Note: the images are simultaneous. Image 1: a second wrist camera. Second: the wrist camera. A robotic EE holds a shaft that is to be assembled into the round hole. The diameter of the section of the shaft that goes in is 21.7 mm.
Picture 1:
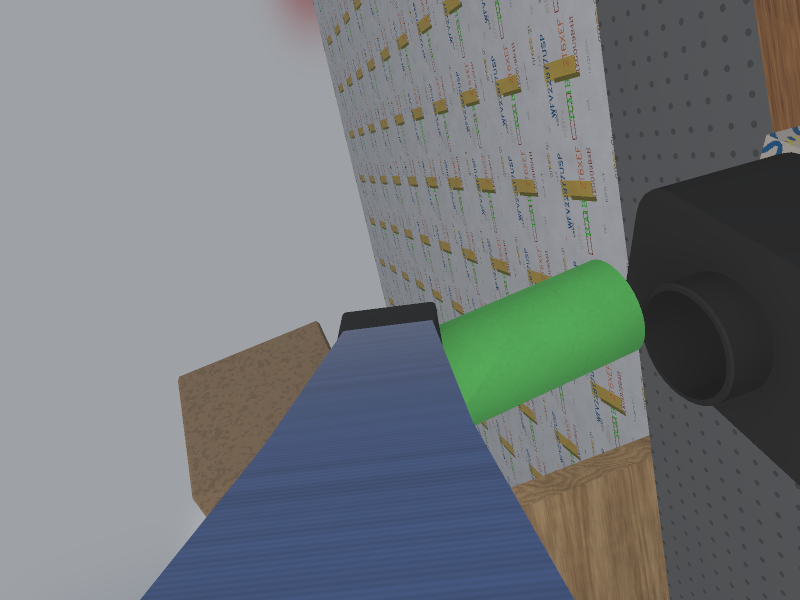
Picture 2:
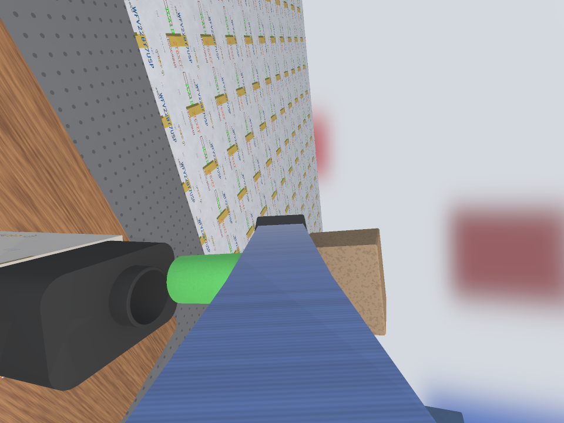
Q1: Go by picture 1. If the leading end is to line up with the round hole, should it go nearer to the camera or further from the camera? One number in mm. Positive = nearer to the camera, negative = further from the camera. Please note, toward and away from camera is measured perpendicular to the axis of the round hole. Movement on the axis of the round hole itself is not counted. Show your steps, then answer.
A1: Picture 1: leading end at [611, 306], round hole at [682, 345]
Picture 2: leading end at [182, 279], round hole at [150, 296]
Let g be the gap along the axis, d the offset away from picture 1's camera, and s the offset downward in picture 1
s ≈ -12.0 mm
In picture 1 it looks 9.7 mm out along the axis: 0.82 g + 0.57 d + 0.03 s = 9.7
In picture 2 it looks -9.2 mm across the axis (down is positive): -0.96 d - 0.29 s = -9.2
Solving: g = 3.1 mm, d = 13.2 mm
=> 13.2

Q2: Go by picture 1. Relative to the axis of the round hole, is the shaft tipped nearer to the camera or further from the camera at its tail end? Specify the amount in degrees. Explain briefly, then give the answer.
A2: Leading end at [611, 306]
50 mm back along its center line: [401, 399]
If it were straight, that would be at [394, 376]
The difference has a component of 2.0 px further from the camera
At about 0.81 px/mm, that's 2.0 / 0.81 = 2.5 mm
Its tail end leans asin(2.5 / 50) = 3° that way, so its leading end points nearer to the camera
=> further, 3 degrees
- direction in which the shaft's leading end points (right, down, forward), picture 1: [0.91, -0.37, 0.17]
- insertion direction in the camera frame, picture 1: [0.94, -0.28, 0.21]
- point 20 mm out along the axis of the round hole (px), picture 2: [192, 301]
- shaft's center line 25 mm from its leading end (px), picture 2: [229, 278]
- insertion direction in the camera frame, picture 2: [-0.96, 0.00, 0.30]
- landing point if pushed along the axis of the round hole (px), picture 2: [177, 278]
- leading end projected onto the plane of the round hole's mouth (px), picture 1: [623, 301]

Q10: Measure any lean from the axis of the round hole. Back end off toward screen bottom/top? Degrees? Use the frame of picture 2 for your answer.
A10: Toward screen top, 4°

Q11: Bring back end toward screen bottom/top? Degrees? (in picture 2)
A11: Toward screen bottom, 4°
